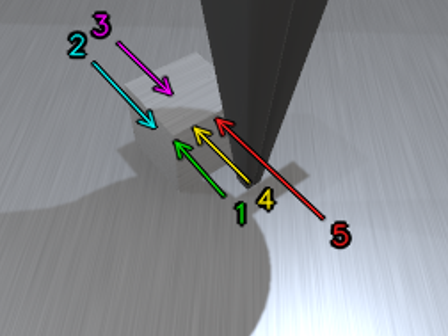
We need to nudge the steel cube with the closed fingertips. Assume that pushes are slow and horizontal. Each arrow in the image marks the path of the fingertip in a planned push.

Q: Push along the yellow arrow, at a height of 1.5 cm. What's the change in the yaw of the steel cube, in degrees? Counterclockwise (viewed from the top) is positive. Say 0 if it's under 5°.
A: 0
